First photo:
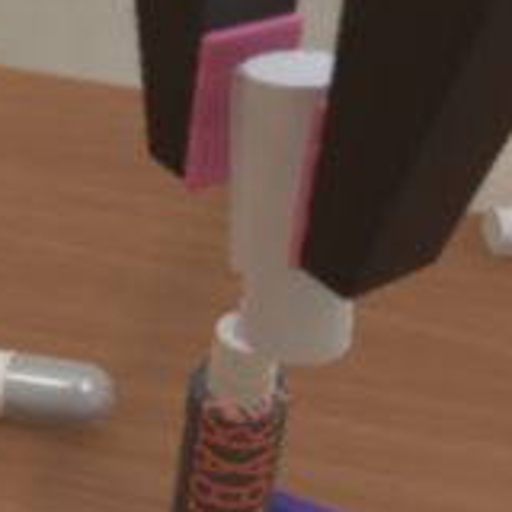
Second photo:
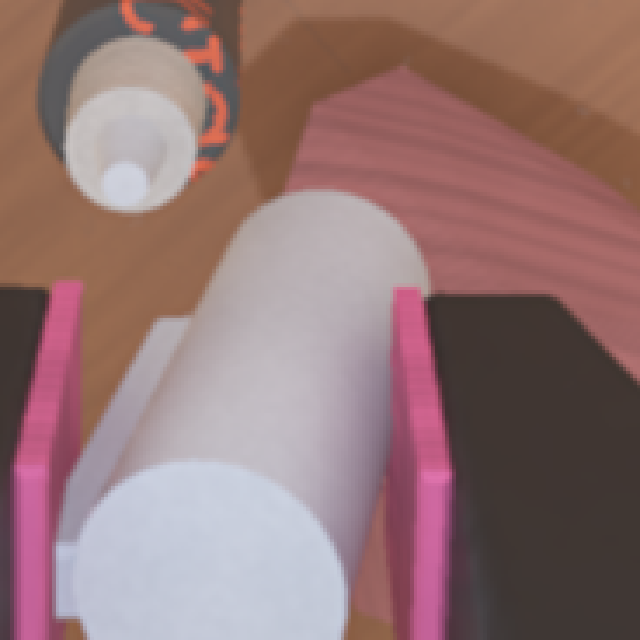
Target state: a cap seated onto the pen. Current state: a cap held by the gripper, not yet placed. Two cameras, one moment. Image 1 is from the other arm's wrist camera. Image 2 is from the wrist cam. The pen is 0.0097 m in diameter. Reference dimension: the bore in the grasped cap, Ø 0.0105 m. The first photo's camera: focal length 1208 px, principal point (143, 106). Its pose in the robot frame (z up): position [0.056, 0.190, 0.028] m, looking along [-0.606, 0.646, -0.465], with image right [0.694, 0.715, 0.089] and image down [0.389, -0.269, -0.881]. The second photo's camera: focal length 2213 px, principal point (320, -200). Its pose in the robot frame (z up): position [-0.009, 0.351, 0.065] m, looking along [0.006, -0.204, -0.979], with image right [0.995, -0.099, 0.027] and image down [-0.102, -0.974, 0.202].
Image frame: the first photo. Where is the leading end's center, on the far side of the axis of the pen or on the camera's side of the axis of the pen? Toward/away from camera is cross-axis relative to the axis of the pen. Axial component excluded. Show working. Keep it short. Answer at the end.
The first photo: leading end at (296, 338), pen at (254, 295)
The second photo: leading end at (325, 288), pen at (124, 184)
Let g be the gap along the axis, d the offset away from the first photo's camera, and s the offset to the right in the first photo
s ≈ 6.2 mm
In the first photo it looks -4.3 mm out along the axis: 0.81 g + 0.59 d - 0.01 s = -4.3
In the second photo it looks 4.5 mm out along the axis: 0.37 g - 0.6 d - 0.71 s = 4.5
Solving: g = 3.8 mm, d = -12.5 mm
Final answer: camera's side
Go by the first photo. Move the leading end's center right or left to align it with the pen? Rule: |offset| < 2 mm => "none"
left
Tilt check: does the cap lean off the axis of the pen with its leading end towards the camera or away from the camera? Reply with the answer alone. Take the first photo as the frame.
towards
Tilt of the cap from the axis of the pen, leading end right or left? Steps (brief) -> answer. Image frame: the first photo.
Leading end at (296, 338)
30 mm back along its center line: (301, 112)
If it were straight, that would be at (335, 129)
The difference has a component of 36.6 px left
At about 8.81 px/mm, that's 36.6 / 8.81 = 4.2 mm
Its rear end leans asin(4.2 / 30) = 8° that way, so its leading end points right
Final answer: right
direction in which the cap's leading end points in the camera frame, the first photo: [0.02, 0.94, 0.33]
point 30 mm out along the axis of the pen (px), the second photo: (89, 403)
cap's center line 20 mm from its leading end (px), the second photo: (267, 438)
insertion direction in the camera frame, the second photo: [-0.03, -0.20, 0.98]
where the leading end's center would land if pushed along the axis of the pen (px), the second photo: (324, 263)
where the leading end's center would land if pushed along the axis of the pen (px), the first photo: (291, 362)
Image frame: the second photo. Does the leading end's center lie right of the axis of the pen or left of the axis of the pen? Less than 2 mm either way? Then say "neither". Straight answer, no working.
right
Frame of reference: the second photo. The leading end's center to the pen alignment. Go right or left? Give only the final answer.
left
